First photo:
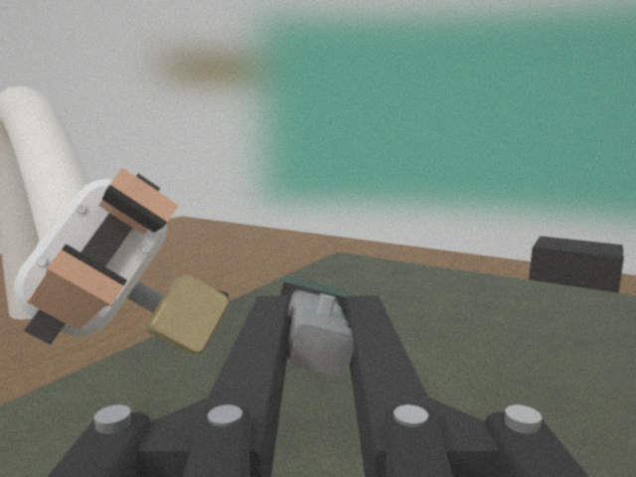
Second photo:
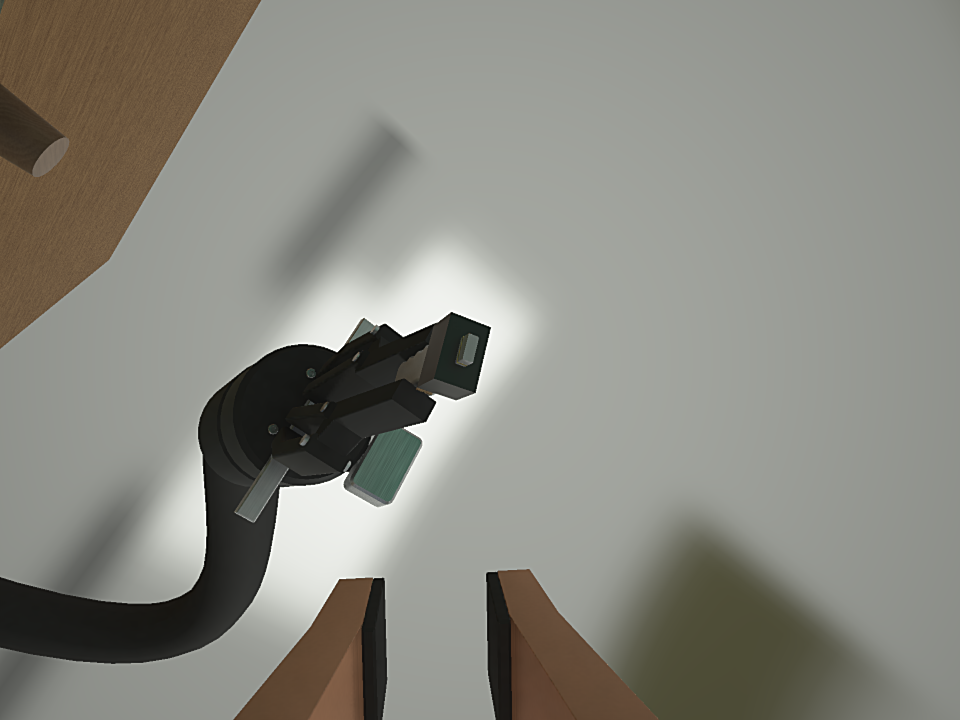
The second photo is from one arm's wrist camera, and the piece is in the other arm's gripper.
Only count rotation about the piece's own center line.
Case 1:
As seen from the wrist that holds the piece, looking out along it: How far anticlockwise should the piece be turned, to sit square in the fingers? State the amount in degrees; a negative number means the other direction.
15
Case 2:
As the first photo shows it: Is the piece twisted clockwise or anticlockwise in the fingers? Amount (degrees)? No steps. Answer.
Clockwise, 15°
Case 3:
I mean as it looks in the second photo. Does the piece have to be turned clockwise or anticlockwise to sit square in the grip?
Clockwise
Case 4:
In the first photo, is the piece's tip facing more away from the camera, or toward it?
Away
